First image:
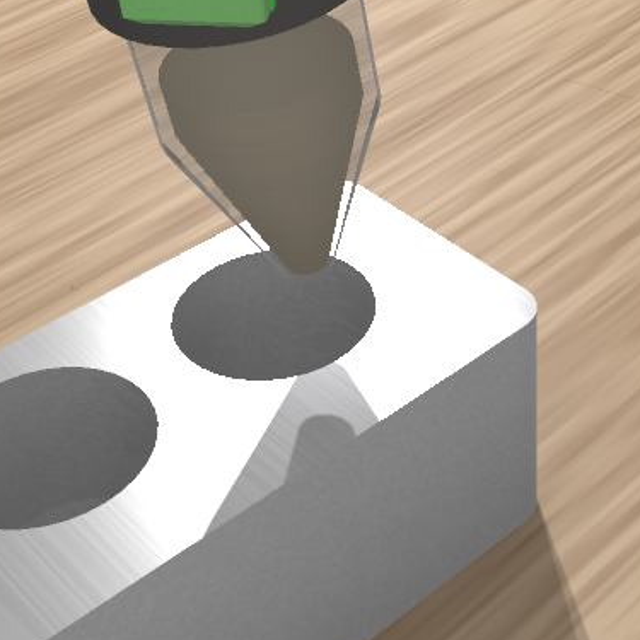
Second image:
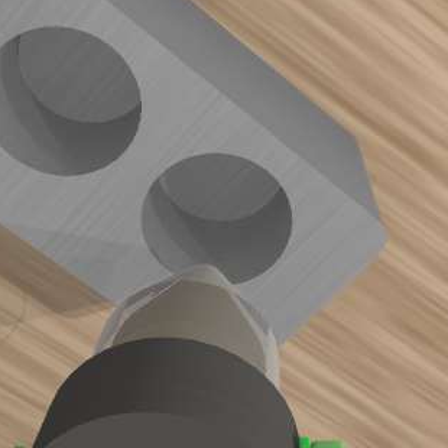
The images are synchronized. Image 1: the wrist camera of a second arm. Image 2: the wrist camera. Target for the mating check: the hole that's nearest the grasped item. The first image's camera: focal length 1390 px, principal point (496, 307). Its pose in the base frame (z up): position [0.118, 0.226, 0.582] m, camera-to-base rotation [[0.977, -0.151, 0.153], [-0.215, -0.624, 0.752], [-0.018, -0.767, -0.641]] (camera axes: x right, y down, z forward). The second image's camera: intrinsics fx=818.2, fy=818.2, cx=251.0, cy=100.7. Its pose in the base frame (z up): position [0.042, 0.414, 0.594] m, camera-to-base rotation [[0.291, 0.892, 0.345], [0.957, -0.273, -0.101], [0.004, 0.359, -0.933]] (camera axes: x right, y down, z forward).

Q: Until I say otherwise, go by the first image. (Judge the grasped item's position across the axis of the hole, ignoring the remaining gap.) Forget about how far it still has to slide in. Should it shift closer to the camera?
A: No

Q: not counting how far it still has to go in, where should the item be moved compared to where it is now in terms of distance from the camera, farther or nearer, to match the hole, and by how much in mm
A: farther, 3.9 mm

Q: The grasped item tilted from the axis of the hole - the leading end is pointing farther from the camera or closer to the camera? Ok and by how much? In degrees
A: Farther, 1.1 deg

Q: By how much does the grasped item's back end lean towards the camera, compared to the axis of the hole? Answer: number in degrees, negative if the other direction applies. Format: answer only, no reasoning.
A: 1.1

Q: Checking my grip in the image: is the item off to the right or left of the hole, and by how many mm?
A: Right, 5.7 mm

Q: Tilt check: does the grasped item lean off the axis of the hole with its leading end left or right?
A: Right
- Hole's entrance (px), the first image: (274, 311)
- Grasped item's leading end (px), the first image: (308, 264)
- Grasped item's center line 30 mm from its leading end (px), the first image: (262, 83)
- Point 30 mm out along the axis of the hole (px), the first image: (246, 137)
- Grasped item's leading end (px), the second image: (203, 280)
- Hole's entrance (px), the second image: (216, 222)
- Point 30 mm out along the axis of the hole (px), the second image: (210, 313)
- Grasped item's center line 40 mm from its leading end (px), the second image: (176, 421)
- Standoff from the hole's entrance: 10.6 mm
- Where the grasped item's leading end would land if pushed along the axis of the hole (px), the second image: (206, 250)
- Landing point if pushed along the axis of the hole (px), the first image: (315, 322)
